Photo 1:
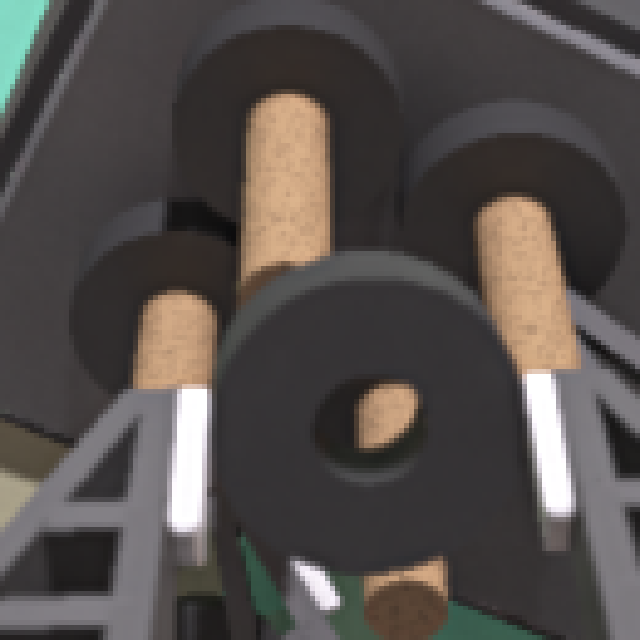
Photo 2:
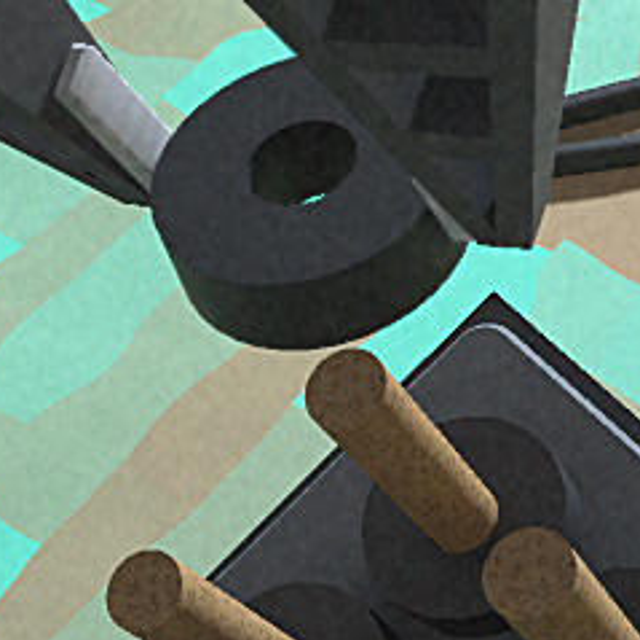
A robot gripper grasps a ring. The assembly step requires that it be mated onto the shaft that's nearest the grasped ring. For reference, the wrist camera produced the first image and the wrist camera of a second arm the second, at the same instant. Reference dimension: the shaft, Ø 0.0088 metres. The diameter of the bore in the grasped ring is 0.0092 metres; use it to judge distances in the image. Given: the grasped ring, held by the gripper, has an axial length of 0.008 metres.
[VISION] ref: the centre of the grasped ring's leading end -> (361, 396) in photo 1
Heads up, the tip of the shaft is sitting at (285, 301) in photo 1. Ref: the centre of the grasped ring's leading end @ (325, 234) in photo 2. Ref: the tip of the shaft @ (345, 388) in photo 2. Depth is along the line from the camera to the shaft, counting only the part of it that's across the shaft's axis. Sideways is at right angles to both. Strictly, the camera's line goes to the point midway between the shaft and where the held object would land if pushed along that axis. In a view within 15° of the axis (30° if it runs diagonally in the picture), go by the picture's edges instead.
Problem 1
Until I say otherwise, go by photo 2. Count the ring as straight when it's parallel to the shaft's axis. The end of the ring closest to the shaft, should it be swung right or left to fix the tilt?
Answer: It should be swung right.
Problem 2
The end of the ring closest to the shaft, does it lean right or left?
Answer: It leans left.
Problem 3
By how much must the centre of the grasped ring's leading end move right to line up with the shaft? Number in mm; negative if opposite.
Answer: -7.6
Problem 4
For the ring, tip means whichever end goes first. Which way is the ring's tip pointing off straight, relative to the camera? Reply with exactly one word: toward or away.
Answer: toward
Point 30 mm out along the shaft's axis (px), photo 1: (282, 495)
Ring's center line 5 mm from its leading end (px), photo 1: (366, 417)
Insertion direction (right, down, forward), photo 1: [0.02, -0.53, 0.85]
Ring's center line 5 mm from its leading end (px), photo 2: (310, 189)
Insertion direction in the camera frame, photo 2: [0.40, 0.28, 0.87]
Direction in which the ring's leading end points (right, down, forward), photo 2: [0.24, 0.49, 0.84]
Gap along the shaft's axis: 22.9 mm
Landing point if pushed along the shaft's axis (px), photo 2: (420, 356)
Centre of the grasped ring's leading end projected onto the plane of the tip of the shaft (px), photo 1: (355, 256)
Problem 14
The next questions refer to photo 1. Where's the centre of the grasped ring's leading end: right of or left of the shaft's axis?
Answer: Right
